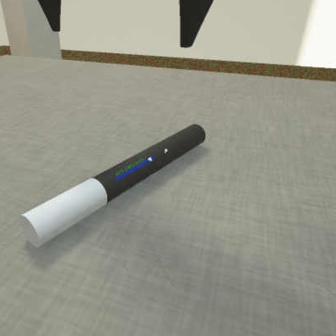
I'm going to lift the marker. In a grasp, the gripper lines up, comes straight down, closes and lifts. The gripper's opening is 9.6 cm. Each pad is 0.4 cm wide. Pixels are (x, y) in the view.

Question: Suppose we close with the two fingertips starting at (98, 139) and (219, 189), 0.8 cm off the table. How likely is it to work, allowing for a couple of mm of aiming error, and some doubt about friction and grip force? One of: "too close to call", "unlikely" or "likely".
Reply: likely
